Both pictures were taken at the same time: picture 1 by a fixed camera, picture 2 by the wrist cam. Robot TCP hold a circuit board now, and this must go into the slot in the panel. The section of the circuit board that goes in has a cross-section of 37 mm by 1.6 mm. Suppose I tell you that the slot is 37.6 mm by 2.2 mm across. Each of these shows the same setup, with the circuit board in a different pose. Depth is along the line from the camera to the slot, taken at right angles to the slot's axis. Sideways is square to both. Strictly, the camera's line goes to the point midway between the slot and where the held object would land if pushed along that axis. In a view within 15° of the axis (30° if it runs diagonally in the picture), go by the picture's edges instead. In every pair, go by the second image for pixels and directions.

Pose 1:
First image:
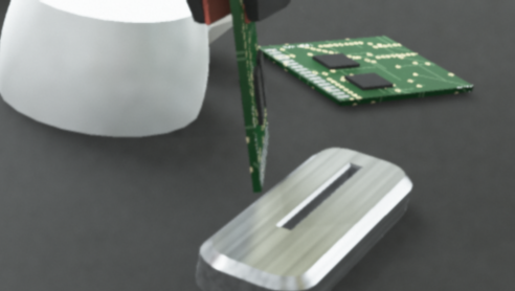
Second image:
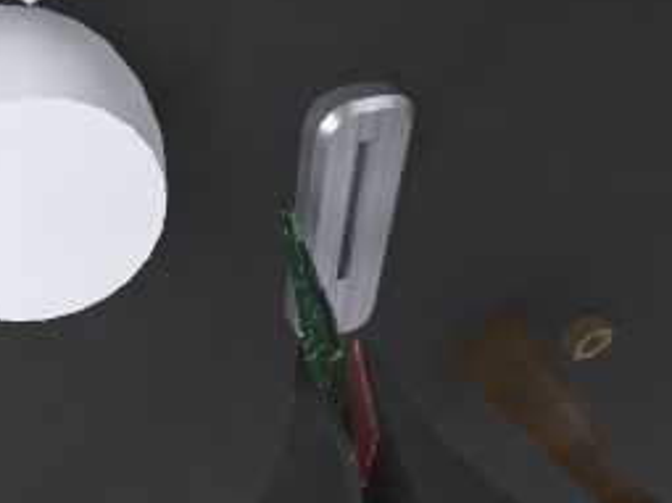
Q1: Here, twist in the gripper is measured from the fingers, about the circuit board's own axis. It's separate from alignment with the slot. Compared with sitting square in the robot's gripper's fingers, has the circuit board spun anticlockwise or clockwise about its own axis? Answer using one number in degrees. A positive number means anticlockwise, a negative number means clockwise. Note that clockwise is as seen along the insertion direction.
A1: 22
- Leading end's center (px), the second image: [310, 262]

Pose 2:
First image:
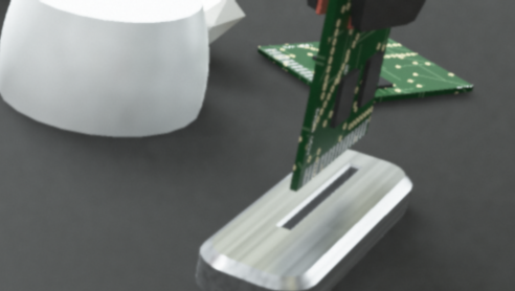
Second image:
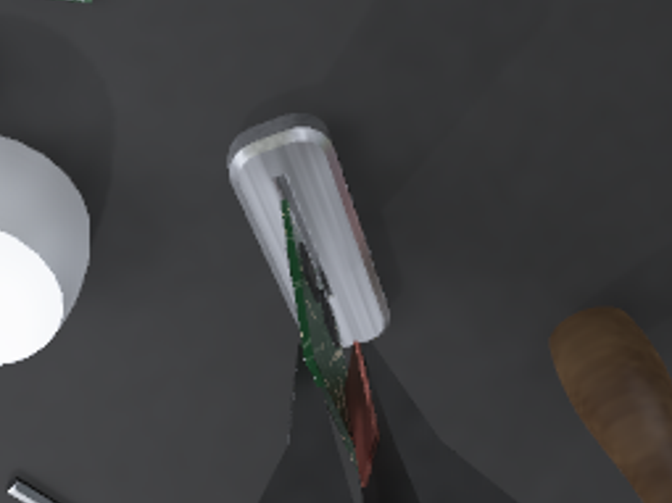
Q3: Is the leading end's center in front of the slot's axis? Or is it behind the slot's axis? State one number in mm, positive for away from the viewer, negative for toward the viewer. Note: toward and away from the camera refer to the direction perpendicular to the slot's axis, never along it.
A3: 0
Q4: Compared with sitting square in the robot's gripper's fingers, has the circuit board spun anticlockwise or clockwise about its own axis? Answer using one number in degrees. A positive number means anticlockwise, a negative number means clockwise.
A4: 22
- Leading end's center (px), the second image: [309, 262]
